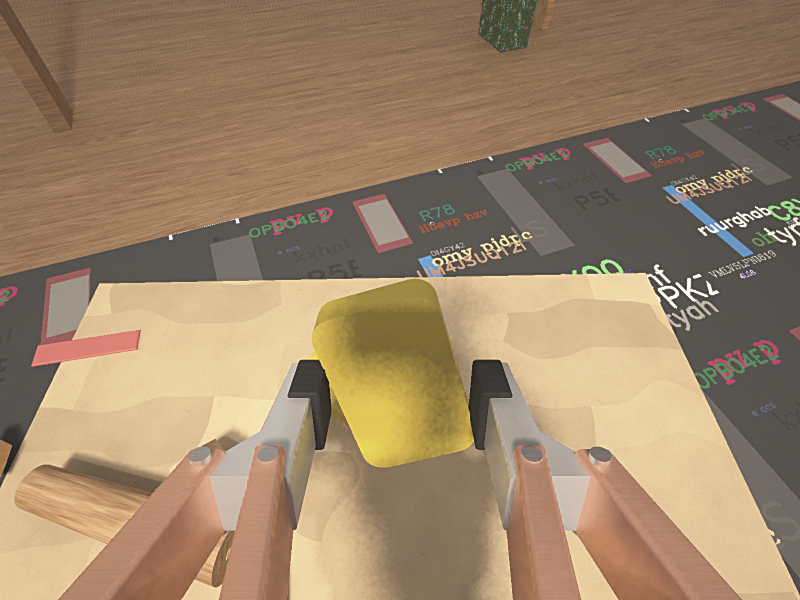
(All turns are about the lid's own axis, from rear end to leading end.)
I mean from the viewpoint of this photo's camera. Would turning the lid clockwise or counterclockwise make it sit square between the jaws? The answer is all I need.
clockwise
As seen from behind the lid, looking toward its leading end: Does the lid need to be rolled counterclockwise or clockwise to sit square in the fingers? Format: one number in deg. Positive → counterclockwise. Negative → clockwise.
-16
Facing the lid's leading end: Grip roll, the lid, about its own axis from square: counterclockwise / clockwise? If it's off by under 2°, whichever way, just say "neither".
clockwise
